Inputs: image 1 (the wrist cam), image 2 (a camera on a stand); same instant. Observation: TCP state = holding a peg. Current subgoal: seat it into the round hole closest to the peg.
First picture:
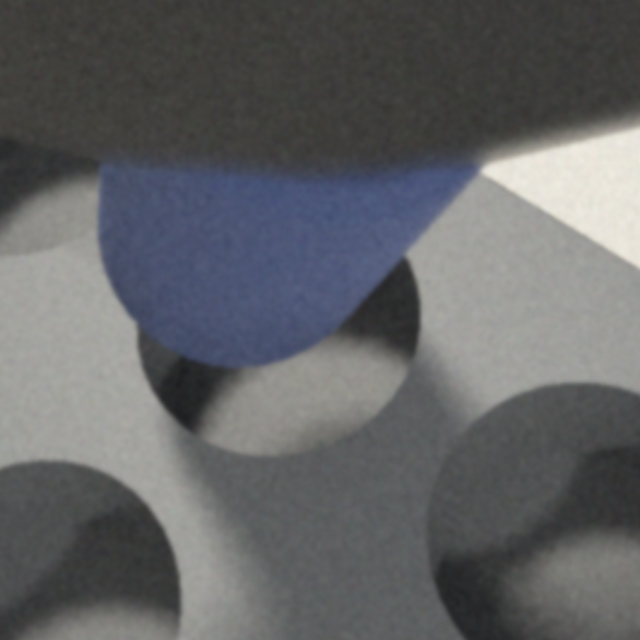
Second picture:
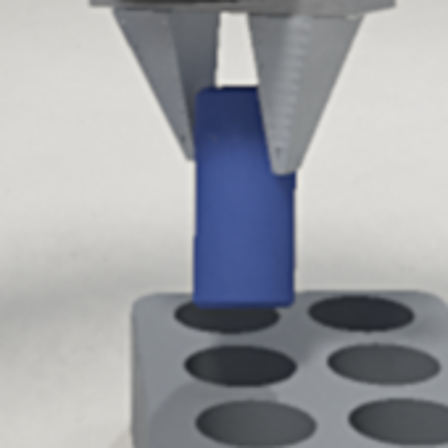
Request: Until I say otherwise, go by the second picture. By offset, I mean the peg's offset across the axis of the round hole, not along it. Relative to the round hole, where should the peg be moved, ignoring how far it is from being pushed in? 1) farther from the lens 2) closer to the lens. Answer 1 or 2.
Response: 1
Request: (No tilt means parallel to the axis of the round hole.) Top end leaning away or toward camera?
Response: away
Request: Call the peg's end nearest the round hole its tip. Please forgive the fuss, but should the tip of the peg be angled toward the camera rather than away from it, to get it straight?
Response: No
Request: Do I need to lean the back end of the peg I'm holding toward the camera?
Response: Yes.
